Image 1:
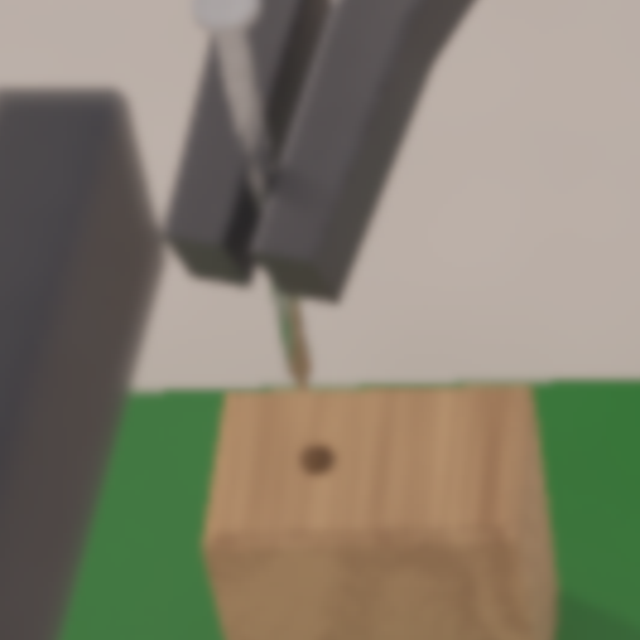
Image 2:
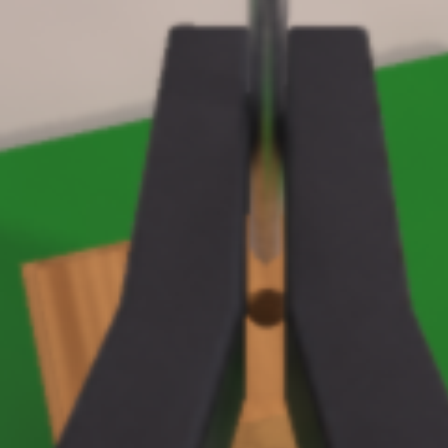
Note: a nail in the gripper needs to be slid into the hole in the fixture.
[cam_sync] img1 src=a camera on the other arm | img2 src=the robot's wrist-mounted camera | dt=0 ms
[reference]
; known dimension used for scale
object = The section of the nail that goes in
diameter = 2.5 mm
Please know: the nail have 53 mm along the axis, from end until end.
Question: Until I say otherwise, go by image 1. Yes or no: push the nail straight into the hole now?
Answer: Yes. It's lined up and straight, so guide it straight in.
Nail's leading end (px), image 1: (304, 390)
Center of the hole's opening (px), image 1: (318, 458)
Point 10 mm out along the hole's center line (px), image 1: (305, 395)
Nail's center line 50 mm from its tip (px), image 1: (229, 24)
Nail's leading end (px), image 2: (266, 262)
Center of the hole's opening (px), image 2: (266, 307)
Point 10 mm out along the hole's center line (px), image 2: (266, 266)
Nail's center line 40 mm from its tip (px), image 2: (268, 41)
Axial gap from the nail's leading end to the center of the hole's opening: 10.8 mm
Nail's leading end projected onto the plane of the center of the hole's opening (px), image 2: (265, 307)
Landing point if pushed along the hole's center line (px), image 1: (318, 458)
